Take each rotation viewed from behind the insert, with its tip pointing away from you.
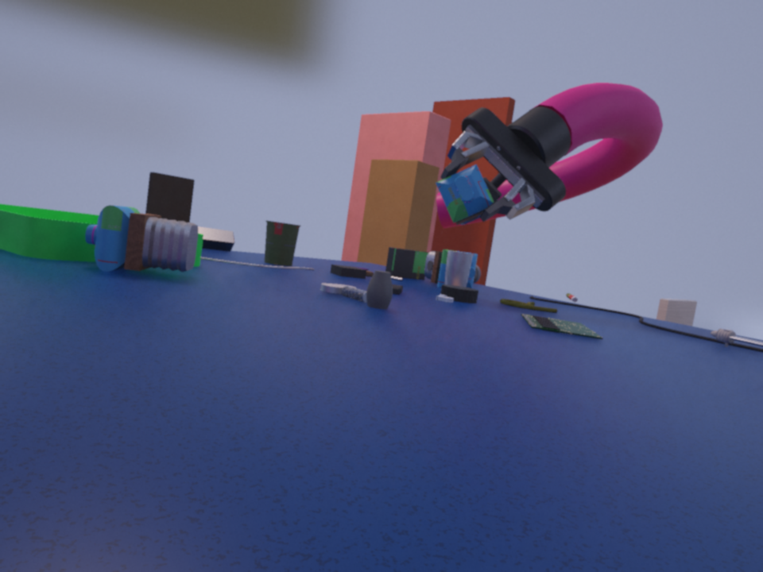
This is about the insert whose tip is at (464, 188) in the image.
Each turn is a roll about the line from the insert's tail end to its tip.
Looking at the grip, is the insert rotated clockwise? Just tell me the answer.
No
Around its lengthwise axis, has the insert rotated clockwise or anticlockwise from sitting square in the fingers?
Anticlockwise
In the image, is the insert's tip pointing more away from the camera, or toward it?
Toward
